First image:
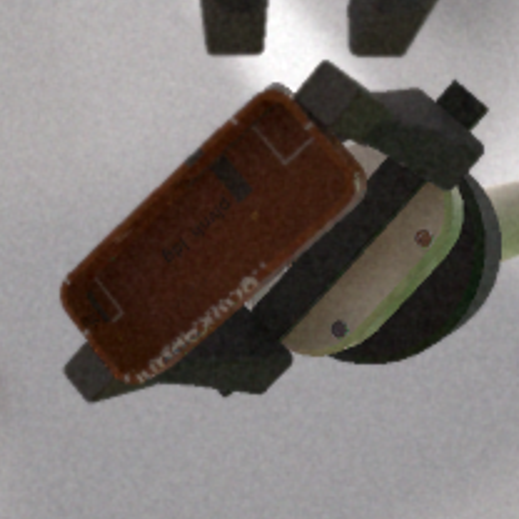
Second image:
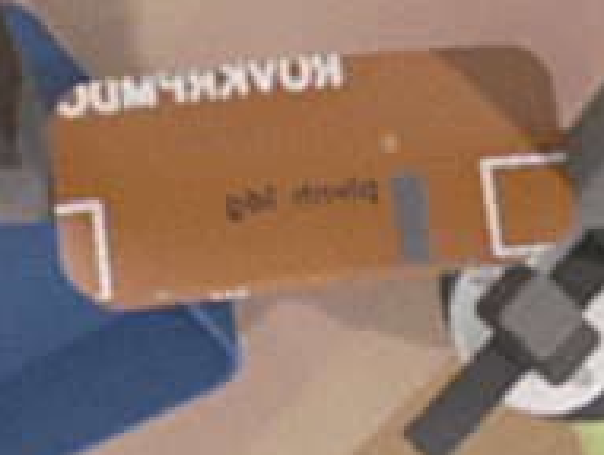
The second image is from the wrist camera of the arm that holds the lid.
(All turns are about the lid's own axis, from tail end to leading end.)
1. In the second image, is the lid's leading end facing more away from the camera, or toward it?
away
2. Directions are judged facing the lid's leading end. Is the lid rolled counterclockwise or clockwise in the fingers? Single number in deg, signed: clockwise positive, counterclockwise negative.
7
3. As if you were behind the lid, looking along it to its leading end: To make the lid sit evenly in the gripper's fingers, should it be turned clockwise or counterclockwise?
clockwise
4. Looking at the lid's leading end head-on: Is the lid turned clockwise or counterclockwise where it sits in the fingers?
clockwise
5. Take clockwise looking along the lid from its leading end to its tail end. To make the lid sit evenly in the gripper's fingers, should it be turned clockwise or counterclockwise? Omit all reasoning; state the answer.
counterclockwise
